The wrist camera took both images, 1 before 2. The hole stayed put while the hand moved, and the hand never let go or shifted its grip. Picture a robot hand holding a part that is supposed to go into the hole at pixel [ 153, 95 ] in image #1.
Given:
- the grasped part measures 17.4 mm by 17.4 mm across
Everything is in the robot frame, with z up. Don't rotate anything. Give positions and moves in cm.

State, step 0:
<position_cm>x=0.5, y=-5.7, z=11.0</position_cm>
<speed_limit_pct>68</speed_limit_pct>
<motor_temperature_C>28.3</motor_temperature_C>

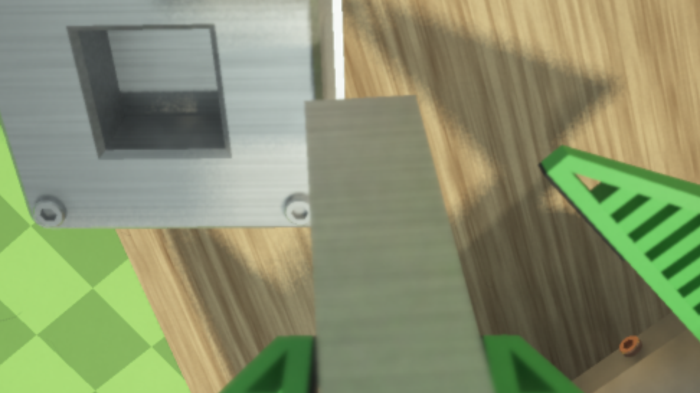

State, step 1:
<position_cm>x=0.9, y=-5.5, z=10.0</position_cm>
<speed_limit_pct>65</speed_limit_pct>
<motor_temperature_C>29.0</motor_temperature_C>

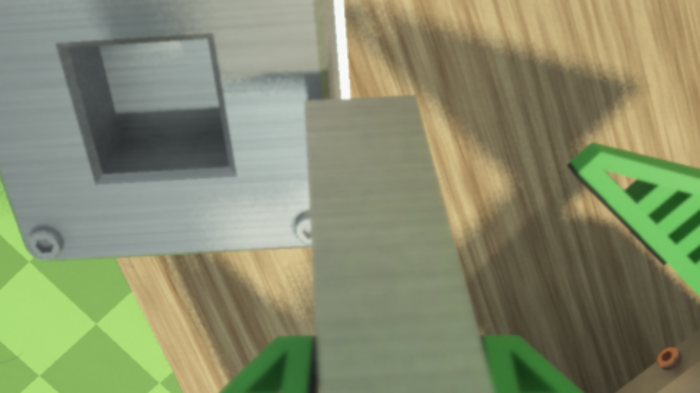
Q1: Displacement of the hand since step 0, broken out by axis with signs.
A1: x=0.4, y=0.2, z=-1.0

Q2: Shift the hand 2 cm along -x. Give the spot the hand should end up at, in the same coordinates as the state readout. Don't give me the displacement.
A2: x=-1.1, y=-5.5, z=10.0
